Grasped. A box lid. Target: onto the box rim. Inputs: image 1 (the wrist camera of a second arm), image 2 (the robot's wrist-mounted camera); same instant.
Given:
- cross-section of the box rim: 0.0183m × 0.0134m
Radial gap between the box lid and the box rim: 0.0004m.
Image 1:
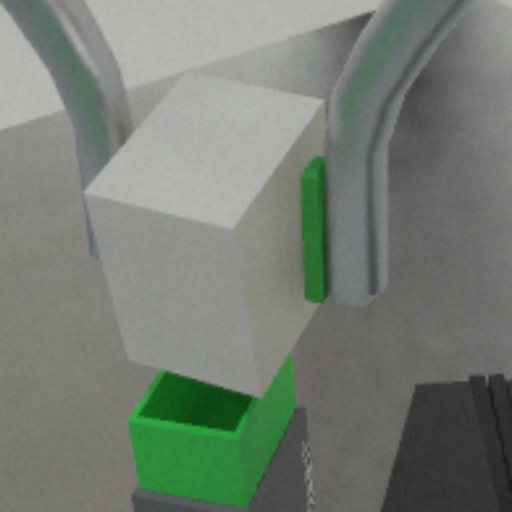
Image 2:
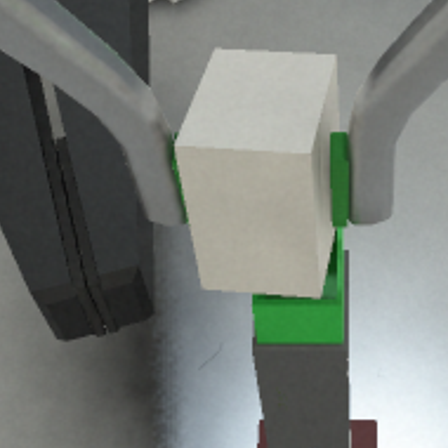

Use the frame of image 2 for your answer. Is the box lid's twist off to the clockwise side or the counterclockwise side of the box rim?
clockwise
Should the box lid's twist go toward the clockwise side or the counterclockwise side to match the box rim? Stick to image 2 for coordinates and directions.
counterclockwise
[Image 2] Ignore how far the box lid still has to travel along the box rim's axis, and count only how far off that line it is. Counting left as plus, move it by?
-3.2 mm
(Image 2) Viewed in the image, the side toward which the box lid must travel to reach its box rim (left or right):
Right
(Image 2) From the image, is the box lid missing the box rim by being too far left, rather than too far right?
Yes
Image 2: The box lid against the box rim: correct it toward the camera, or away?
away
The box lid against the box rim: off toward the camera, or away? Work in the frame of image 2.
toward the camera
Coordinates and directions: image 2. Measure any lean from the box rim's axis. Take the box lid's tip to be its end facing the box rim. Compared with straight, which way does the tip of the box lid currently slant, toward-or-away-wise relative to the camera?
Toward the camera
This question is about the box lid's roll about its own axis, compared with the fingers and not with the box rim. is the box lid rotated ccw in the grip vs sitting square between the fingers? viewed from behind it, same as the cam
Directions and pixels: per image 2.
no
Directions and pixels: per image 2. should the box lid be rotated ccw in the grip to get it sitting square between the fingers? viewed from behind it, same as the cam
yes
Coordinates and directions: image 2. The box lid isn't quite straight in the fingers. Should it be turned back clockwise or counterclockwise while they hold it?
It should be turned back counterclockwise, 7 degrees.
